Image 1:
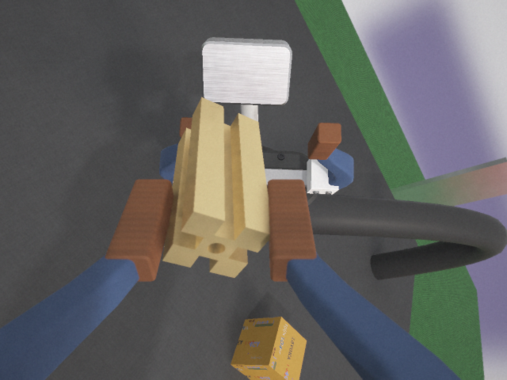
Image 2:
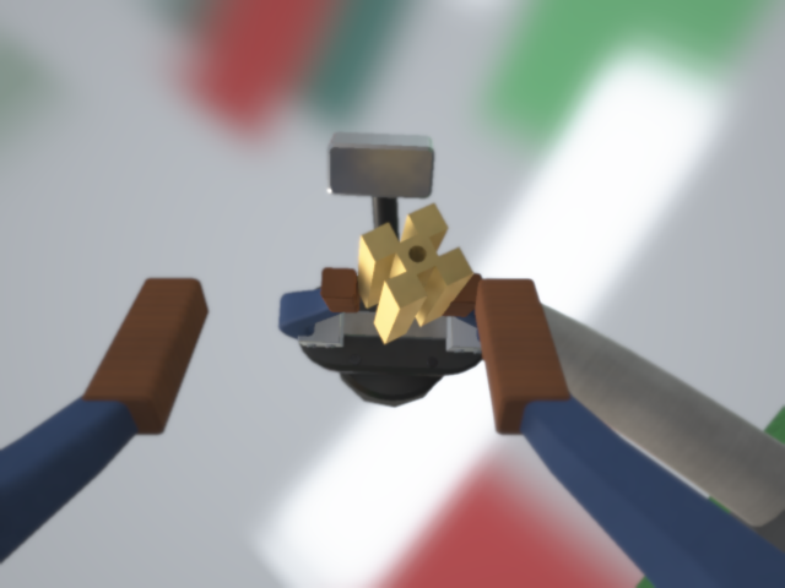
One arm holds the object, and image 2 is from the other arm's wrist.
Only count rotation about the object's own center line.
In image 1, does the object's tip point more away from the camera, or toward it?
away
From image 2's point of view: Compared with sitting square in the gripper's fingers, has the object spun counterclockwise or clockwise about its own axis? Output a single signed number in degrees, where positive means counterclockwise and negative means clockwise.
29
